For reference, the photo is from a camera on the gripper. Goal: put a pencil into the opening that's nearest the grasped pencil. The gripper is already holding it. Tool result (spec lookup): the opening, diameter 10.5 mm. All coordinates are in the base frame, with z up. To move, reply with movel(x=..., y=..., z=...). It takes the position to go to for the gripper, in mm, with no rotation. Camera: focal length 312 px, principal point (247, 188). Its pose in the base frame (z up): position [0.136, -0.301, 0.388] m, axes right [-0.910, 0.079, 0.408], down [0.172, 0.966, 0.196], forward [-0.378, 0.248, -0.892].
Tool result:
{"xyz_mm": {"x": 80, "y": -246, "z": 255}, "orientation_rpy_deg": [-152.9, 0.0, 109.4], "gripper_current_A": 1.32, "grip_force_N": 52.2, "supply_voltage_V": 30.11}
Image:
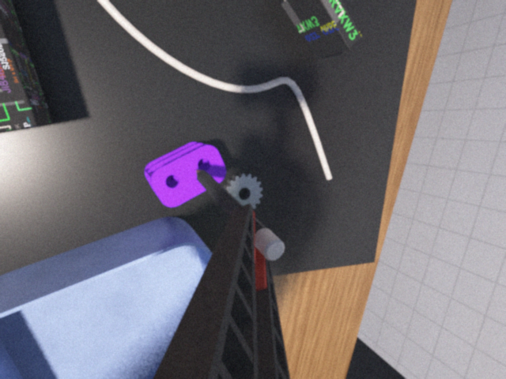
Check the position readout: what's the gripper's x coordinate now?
80
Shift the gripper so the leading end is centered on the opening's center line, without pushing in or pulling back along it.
movel(x=73, y=-249, z=255)
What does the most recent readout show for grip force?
52.2 N
